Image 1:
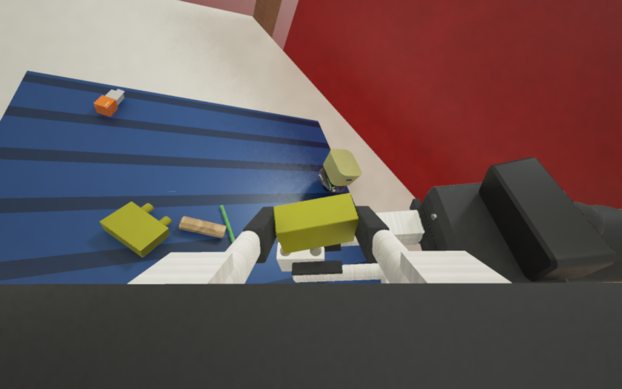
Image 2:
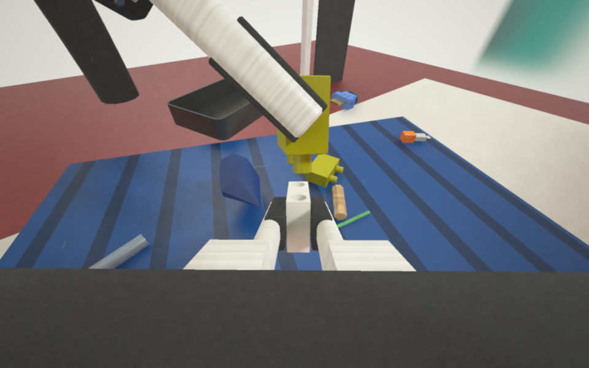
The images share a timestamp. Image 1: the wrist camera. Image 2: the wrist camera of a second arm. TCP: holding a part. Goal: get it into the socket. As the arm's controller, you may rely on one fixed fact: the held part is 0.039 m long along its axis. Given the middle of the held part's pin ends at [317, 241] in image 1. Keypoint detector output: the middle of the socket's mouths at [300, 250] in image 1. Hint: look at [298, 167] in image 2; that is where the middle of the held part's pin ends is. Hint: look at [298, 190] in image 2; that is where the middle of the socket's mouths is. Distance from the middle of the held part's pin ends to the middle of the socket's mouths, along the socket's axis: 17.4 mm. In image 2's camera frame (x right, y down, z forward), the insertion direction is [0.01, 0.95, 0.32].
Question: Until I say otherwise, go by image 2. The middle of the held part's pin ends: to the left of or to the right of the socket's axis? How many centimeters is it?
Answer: Left, 0.01 cm
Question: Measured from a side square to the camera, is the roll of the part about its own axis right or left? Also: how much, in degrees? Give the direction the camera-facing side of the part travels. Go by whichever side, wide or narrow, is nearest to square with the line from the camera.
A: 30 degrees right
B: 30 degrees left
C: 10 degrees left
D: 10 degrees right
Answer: D
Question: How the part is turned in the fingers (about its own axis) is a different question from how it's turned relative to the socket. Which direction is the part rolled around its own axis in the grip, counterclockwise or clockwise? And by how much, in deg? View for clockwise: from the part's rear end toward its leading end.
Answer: Counterclockwise, 10 degrees
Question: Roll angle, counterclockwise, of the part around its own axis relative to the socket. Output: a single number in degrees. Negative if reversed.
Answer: 10
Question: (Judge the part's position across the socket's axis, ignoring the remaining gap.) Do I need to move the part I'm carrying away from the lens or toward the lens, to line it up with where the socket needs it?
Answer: I need to move it away from the lens.
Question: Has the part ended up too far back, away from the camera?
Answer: No
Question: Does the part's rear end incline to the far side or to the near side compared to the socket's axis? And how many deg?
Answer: Far side, 2 degrees
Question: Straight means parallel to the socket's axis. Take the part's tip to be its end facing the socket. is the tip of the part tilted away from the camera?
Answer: no
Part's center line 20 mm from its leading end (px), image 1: [316, 228]
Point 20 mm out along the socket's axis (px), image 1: [298, 239]
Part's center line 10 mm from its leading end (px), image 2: [298, 148]
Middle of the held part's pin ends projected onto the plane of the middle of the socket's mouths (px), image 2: [298, 198]
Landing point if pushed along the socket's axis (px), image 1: [317, 250]
